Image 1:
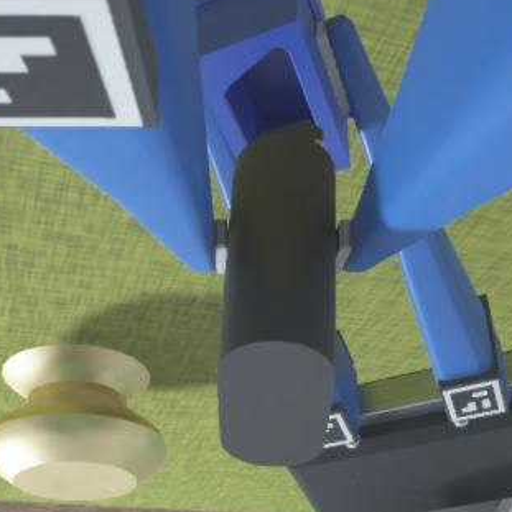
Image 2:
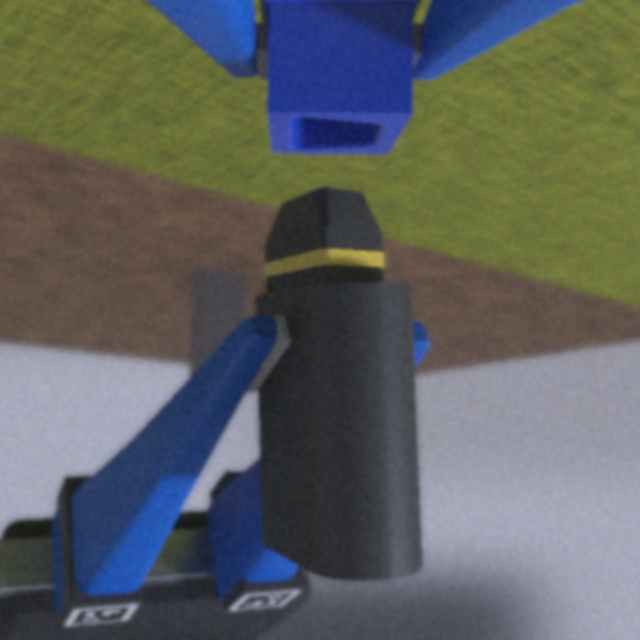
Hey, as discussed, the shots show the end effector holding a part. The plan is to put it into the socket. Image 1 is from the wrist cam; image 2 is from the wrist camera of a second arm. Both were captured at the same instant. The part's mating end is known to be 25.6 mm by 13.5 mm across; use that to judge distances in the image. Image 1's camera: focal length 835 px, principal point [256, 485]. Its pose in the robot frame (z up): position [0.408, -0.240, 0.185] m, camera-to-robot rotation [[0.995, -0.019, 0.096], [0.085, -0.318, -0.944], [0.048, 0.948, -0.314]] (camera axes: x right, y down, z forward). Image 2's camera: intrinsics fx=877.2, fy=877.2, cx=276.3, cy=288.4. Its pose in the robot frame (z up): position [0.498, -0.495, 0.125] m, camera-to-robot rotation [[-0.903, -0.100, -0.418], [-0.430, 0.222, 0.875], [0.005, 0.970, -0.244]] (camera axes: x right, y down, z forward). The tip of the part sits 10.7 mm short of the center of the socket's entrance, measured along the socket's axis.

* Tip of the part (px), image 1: [284, 157]
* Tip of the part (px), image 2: [324, 196]

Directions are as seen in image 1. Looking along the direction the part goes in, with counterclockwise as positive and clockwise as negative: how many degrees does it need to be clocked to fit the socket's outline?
22°

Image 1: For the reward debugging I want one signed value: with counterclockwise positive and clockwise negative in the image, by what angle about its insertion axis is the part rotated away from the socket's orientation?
-22°

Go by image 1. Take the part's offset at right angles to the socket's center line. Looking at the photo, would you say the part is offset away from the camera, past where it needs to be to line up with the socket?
Yes
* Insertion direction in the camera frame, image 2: [0.01, -1.00, 0.03]
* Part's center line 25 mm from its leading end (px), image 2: [329, 345]

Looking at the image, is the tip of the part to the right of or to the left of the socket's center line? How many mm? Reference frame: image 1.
2.1 mm right

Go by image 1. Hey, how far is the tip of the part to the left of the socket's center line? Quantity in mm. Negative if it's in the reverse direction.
-2.1
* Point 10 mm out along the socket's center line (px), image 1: [273, 150]
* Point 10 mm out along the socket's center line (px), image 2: [333, 193]

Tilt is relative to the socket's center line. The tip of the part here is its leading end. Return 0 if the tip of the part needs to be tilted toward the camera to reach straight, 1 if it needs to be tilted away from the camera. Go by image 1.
1
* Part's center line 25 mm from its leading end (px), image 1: [280, 253]
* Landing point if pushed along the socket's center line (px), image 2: [325, 133]

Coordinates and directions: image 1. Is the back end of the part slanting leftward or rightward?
It slants leftward.

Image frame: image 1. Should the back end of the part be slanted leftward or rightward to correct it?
It should be slanted rightward.
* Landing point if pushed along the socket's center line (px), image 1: [284, 122]
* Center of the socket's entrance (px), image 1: [273, 117]
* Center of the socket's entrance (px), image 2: [334, 135]
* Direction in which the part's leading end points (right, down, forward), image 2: [-0.03, -1.00, 0.06]
